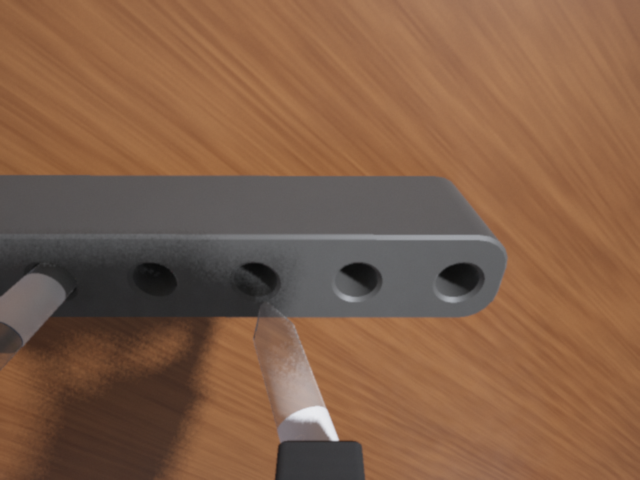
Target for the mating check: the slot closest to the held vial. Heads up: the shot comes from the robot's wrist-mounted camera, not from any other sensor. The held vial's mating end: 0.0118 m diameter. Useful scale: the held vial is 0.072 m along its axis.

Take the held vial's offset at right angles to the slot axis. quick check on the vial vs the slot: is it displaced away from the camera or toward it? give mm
away from the camera, 5.1 mm

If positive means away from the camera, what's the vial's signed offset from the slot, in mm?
+5.1 mm

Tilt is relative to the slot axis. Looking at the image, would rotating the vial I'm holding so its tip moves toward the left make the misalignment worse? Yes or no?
Yes

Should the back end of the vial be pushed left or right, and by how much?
Left, 22°

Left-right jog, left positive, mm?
4.3 mm

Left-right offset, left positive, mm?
-4.3 mm

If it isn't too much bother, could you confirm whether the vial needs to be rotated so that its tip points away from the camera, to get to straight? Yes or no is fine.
Yes

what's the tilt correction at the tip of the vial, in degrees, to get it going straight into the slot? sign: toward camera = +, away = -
-3°

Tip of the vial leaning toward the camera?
Yes
